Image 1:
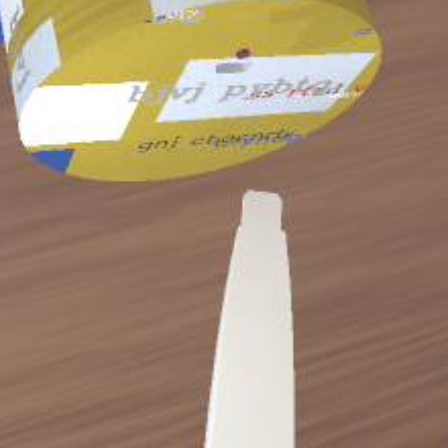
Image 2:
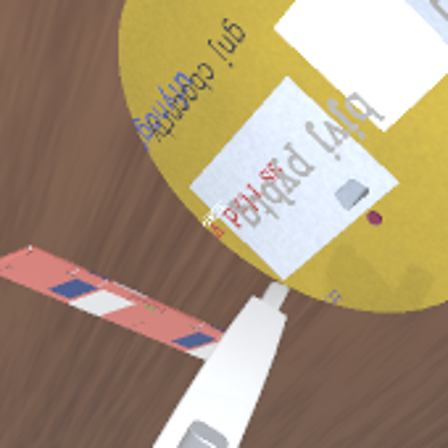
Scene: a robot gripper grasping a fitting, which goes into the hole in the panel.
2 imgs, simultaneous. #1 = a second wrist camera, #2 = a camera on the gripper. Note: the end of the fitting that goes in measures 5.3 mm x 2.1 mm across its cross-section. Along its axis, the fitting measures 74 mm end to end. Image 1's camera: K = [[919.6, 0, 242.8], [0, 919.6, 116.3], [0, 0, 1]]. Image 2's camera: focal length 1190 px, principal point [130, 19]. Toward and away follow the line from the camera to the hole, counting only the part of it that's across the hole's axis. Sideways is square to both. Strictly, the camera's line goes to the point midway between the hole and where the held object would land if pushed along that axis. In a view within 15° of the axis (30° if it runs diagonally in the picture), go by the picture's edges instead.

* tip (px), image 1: [261, 195]
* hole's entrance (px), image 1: [233, 68]
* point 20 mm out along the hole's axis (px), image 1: [268, 192]
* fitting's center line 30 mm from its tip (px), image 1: [250, 414]
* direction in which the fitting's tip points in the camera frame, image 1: [0.06, -0.80, 0.60]
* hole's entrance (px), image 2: [350, 193]
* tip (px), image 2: [274, 295]
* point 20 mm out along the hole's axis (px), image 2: [266, 292]
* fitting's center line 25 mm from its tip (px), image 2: [203, 429]
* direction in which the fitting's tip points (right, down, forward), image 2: [0.38, -0.32, 0.87]
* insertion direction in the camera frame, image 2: [0.61, -0.48, 0.63]
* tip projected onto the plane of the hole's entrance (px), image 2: [360, 193]
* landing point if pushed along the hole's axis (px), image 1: [225, 65]
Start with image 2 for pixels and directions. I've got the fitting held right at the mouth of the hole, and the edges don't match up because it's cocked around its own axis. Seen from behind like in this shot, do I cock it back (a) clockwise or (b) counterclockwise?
a
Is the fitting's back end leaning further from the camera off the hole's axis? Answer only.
no
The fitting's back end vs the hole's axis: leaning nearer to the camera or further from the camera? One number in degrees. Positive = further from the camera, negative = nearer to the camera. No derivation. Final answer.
-20
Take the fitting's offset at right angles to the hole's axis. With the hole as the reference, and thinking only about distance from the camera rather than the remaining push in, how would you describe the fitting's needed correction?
Further from the camera
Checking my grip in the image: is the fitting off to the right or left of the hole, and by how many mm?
Right, 0.9 mm
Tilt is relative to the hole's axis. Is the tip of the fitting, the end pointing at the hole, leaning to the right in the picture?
No
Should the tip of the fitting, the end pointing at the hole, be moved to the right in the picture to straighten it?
Yes
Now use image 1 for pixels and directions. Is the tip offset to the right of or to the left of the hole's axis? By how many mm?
left, 0.9 mm
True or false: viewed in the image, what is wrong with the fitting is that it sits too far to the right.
False
